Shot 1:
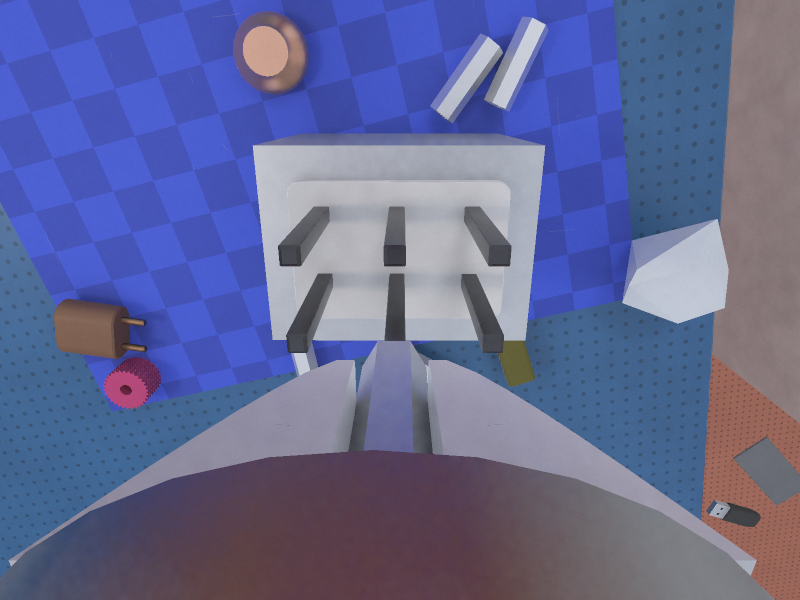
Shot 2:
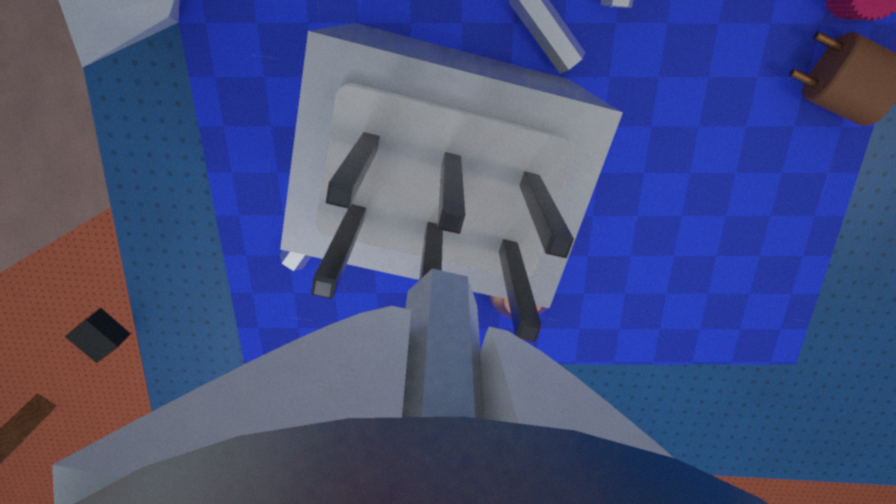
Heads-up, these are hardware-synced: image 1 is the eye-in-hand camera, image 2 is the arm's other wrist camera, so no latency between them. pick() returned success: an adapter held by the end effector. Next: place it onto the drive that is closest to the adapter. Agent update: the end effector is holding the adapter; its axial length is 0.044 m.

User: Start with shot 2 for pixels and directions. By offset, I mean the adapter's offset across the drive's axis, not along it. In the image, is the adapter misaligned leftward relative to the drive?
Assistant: Yes
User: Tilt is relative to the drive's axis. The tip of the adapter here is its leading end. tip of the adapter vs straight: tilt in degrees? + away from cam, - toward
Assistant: -2°
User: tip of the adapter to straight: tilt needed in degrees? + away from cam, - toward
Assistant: +2°
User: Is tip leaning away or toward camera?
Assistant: toward
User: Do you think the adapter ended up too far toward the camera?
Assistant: No
